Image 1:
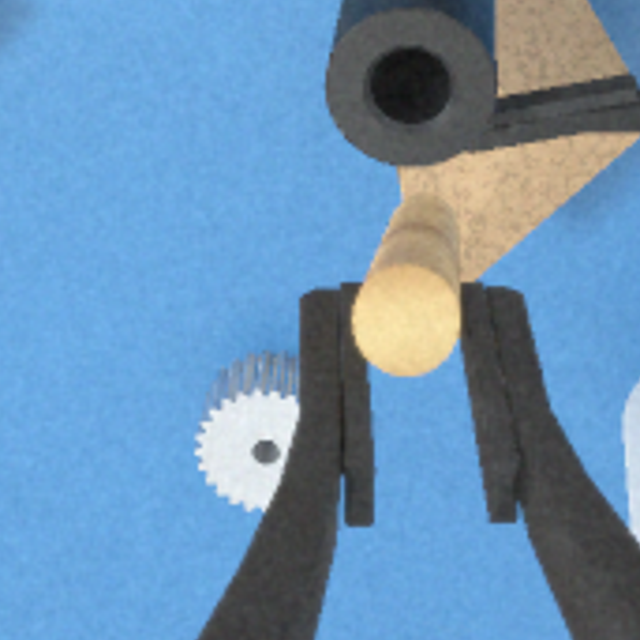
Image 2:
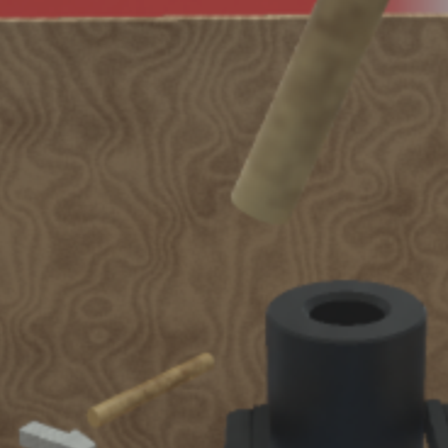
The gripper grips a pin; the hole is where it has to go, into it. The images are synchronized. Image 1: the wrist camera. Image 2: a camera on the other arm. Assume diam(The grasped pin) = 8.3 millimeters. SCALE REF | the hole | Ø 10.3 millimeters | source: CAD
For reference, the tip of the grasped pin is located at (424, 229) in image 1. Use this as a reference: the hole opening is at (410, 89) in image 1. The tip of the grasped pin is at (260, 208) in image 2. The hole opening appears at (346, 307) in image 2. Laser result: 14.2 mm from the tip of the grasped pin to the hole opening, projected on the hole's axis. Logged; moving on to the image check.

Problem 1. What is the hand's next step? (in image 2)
Tilt the pin's tail end 22.9° left and 4.2° farther from the camera, pivoting on its tip. Move the pin 11.5 mm right. Then slide it straight in.
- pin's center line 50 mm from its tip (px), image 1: (413, 287)
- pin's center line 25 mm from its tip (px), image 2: (336, 36)
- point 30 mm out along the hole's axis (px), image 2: (349, 89)
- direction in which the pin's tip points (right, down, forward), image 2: [-0.41, 0.89, 0.21]
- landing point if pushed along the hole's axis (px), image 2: (260, 310)
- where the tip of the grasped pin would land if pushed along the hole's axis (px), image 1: (428, 173)
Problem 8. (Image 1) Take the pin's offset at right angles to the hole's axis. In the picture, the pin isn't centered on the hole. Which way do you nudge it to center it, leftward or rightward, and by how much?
Leftward, 3.1 mm
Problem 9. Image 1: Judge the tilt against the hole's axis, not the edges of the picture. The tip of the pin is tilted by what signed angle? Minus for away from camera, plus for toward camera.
-23.2°
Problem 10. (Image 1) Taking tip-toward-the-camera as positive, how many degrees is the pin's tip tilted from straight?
-23.2 degrees
